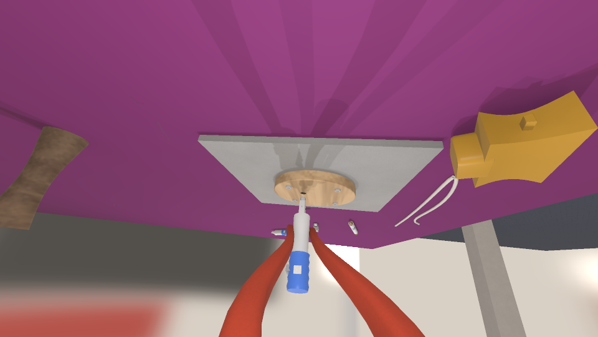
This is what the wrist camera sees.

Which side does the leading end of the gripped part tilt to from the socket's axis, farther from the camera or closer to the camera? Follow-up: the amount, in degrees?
Farther, 18°
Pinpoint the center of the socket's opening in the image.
[303, 193]
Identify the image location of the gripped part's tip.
[303, 198]
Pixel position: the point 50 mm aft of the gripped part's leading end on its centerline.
[299, 262]
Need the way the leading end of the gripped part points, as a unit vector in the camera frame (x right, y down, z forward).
[0.06, -0.73, 0.68]
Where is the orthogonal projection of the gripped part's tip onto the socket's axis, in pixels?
[302, 197]
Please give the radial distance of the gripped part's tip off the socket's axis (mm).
1.6 mm
